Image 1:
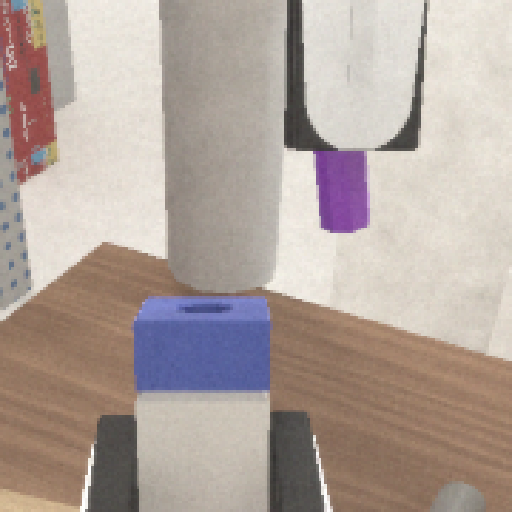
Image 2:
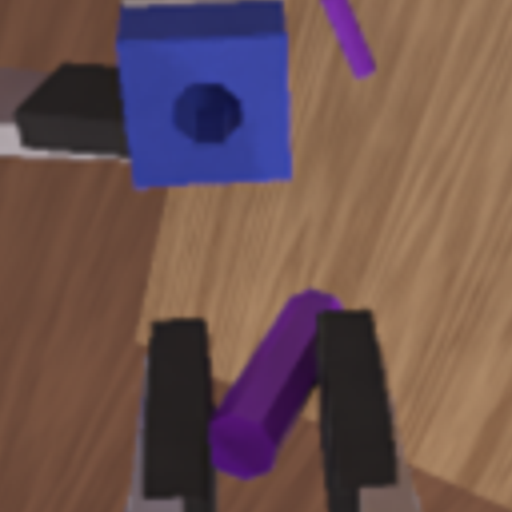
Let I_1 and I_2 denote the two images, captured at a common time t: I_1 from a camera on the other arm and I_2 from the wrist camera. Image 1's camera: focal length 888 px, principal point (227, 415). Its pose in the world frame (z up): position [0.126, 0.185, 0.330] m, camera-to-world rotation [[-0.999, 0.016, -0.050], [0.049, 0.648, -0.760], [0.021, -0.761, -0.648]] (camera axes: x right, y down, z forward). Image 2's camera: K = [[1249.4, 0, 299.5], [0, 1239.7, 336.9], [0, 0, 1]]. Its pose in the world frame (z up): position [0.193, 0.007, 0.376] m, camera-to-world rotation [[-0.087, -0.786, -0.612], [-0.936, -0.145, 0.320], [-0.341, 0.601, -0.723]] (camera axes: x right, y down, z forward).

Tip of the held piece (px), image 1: (345, 222)
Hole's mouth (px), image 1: (204, 307)
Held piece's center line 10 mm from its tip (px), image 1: (341, 163)
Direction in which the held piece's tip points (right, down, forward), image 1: [0.14, 0.79, 0.59]
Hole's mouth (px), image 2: (207, 115)
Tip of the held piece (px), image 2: (316, 317)
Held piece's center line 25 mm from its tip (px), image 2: (253, 423)
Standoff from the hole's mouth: 12 mm
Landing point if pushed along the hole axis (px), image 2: (310, 264)
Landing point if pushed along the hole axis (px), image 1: (342, 295)

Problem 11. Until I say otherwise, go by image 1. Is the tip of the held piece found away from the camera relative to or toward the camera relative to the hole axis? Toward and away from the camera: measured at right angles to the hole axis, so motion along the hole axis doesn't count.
Away

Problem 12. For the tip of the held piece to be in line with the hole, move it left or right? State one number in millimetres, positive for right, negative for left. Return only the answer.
-22

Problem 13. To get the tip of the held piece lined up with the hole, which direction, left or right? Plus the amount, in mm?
Left, 22 mm

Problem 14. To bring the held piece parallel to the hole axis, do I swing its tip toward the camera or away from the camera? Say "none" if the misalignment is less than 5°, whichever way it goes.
Toward

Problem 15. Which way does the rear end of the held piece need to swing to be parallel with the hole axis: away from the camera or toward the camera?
Away

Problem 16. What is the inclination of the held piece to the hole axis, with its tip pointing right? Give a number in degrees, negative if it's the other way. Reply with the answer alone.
7.3

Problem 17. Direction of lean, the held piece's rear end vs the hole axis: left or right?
Left

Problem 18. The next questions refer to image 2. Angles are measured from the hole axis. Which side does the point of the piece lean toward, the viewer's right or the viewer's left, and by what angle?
The viewer's right, 19.4°

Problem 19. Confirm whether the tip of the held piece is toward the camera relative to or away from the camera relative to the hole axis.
Away
